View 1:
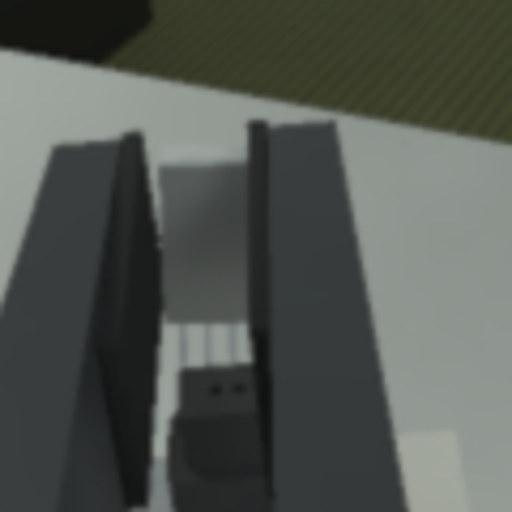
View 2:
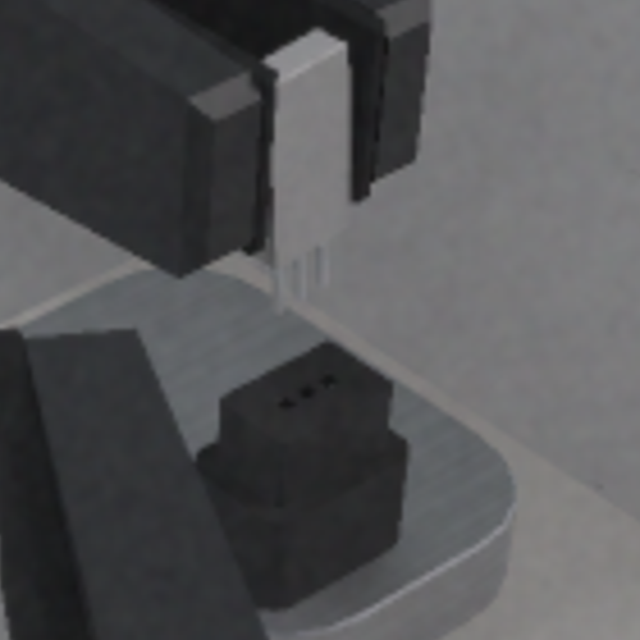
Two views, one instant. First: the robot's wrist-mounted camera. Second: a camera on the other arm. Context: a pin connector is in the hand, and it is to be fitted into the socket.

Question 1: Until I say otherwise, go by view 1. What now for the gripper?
Tilt the pin connector's top 5° left, pivoting on its lower end. Shift the pin connector 2.8 mm right and 3.7 mm to the far side. Then guide it straight in.
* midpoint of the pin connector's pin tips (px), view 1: x=208, y=363
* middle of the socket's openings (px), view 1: x=239, y=387
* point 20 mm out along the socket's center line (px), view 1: x=218, y=233
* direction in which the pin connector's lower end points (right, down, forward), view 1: [0.00, 0.85, 0.52]
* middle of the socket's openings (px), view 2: x=306, y=391
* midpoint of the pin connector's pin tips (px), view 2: x=300, y=297
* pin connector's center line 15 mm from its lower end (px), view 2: x=296, y=161
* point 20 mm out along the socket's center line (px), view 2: x=323, y=205
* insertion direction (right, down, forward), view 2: [0.07, 0.78, 0.62]
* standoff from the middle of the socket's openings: 6.8 mm
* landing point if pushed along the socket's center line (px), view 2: x=295, y=358
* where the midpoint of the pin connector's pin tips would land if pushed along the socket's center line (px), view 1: x=215, y=414
